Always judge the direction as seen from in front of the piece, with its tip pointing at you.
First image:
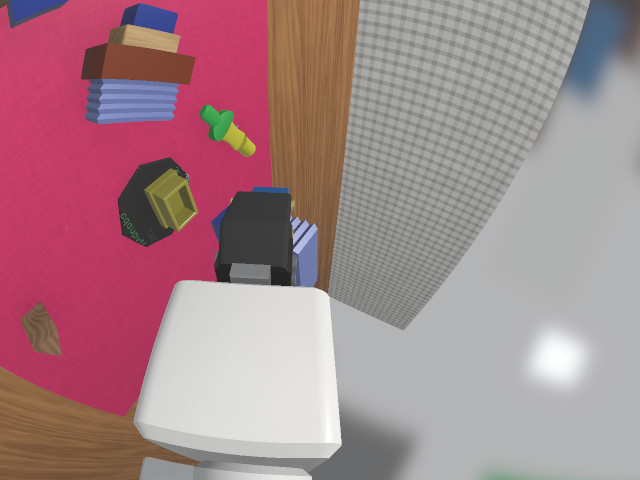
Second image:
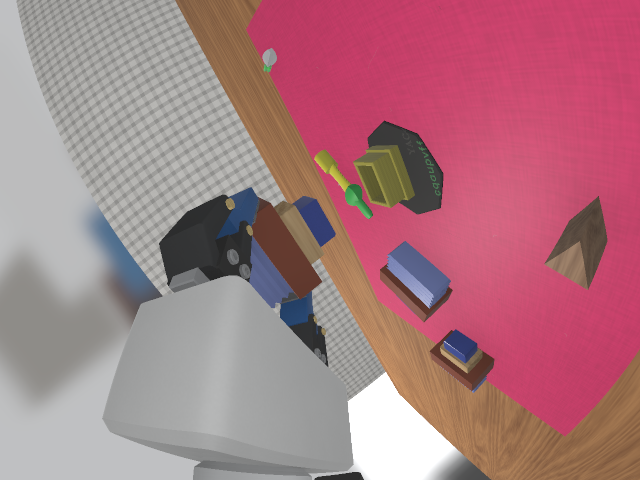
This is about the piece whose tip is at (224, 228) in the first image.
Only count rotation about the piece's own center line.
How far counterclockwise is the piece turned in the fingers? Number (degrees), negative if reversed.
-11

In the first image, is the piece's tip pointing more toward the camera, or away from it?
Away
